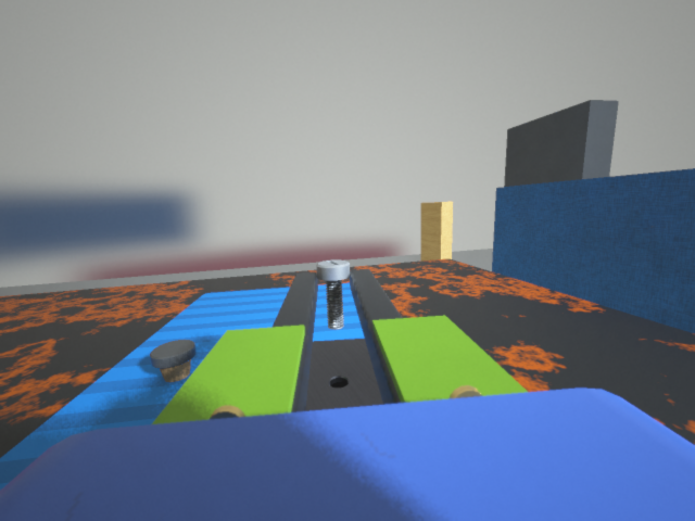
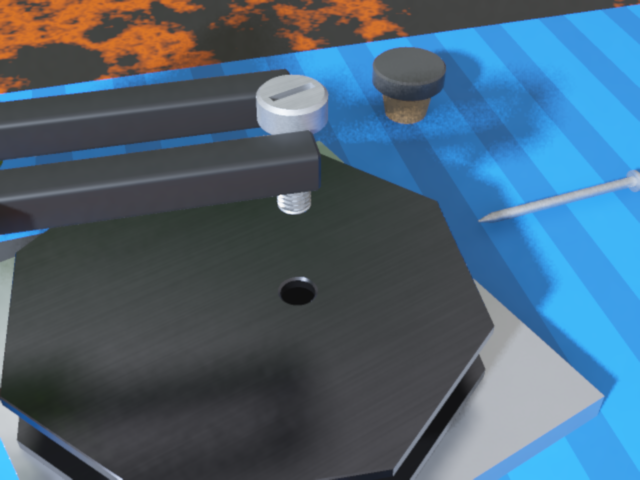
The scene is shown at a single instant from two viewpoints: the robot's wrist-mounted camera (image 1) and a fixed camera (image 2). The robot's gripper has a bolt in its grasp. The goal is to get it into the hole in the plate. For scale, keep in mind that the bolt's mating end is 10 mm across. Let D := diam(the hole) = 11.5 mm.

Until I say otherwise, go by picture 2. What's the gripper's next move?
It's lined up and straight, so slide it straight in.
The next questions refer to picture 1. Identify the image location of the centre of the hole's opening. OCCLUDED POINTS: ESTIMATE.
(338, 381)
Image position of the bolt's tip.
(335, 326)
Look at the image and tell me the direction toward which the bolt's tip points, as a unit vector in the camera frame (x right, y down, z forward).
[0.04, 0.98, 0.18]
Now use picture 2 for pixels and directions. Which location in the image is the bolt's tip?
(294, 204)
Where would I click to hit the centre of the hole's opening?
(297, 291)
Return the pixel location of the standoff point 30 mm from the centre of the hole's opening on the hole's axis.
(296, 220)
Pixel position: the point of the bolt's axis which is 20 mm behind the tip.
(293, 148)
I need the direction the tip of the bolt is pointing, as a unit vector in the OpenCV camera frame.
[-0.01, 0.74, 0.68]
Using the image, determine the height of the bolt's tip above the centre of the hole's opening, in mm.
36.5
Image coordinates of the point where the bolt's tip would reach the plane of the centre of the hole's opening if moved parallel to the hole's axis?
(296, 291)
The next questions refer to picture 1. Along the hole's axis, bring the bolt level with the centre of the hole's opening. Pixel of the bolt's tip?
(338, 382)
